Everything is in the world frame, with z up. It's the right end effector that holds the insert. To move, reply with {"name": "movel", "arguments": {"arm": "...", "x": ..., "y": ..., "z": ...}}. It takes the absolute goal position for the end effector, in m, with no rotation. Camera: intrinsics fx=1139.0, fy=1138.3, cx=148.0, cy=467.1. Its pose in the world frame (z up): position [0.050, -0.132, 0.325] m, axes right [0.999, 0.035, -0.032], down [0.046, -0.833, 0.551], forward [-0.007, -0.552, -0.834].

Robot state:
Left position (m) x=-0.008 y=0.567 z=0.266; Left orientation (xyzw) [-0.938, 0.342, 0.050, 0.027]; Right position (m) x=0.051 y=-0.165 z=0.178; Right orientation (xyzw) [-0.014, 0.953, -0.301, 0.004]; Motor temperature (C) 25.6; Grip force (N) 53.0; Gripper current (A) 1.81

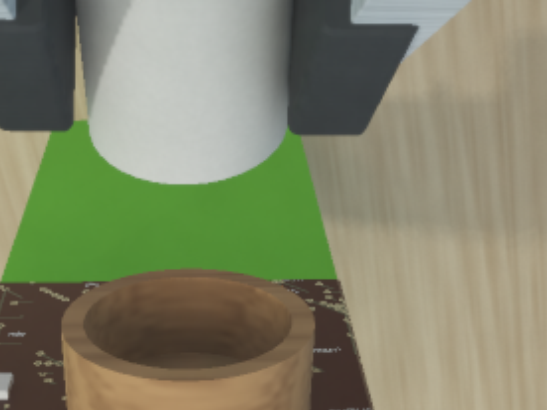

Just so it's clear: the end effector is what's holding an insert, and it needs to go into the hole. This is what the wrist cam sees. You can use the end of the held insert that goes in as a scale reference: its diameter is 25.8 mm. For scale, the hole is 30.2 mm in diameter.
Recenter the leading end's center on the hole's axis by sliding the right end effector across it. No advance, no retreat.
{"name": "movel", "arguments": {"arm": "right", "x": 0.051, "y": -0.165, "z": 0.177}}
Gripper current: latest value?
1.81 A
